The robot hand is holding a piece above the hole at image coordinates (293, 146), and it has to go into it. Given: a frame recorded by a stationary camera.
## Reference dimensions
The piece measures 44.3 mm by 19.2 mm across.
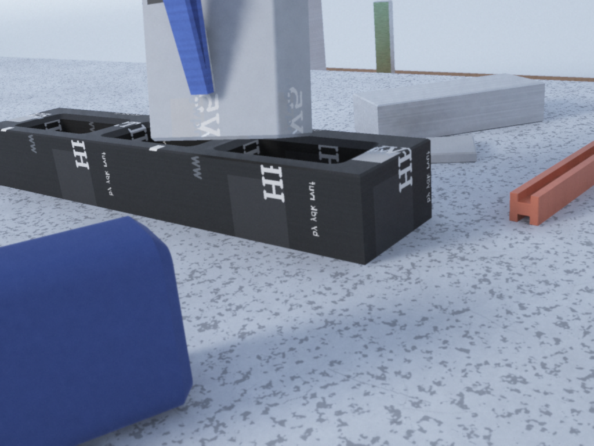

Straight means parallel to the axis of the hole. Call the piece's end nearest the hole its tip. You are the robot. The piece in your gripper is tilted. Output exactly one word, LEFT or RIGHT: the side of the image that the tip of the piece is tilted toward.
LEFT

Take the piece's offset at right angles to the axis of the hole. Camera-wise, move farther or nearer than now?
Farther

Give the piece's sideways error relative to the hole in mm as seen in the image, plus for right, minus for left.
-18.4 mm

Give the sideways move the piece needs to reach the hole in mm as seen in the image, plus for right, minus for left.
+18.4 mm

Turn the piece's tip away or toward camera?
away
